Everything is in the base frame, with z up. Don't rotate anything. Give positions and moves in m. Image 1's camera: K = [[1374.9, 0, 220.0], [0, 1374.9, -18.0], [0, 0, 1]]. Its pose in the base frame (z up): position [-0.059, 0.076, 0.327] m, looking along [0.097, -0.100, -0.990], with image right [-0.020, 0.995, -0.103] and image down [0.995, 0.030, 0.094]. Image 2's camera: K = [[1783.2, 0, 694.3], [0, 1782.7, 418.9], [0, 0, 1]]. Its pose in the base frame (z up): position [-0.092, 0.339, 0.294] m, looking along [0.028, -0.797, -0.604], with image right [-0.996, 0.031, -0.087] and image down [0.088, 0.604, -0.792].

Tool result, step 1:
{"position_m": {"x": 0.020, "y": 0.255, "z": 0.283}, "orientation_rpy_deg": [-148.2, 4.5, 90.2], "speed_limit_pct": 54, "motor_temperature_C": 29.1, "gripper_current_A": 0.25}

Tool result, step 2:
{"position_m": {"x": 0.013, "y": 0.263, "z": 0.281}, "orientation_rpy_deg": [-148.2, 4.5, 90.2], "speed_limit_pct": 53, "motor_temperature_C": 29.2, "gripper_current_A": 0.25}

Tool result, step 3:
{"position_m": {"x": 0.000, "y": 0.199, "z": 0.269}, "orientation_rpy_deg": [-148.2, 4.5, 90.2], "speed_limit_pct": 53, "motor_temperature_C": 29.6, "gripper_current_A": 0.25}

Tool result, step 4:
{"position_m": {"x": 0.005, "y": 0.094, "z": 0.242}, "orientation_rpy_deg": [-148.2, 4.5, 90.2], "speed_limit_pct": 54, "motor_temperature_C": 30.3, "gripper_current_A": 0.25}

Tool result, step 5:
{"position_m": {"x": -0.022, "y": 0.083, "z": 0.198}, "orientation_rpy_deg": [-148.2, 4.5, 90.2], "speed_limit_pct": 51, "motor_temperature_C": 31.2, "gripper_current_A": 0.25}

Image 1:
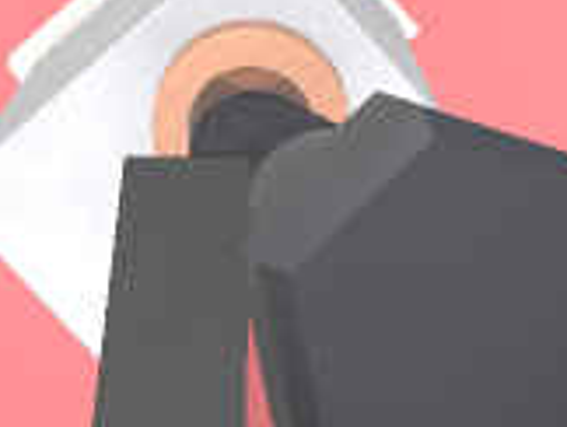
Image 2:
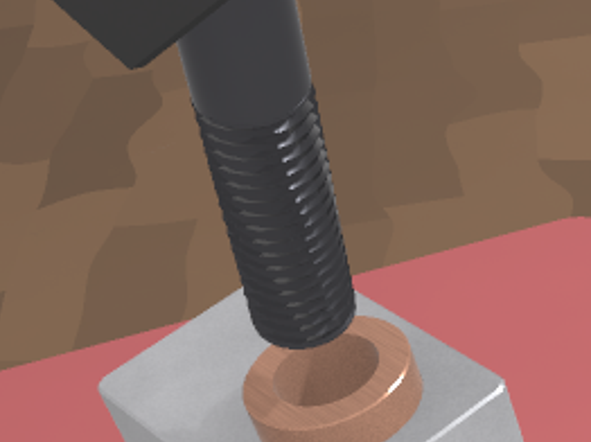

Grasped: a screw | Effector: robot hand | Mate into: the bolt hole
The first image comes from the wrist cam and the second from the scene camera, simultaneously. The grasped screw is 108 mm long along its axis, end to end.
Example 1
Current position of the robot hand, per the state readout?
{"x": -0.022, "y": 0.083, "z": 0.198}
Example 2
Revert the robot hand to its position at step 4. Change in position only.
{"x": 0.027, "y": 0.011, "z": 0.044}
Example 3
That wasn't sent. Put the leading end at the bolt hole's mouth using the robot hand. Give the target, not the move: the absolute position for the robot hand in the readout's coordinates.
{"x": -0.023, "y": 0.082, "z": 0.184}
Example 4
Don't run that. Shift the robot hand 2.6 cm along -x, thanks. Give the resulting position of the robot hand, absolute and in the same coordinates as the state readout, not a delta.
{"x": -0.048, "y": 0.083, "z": 0.198}
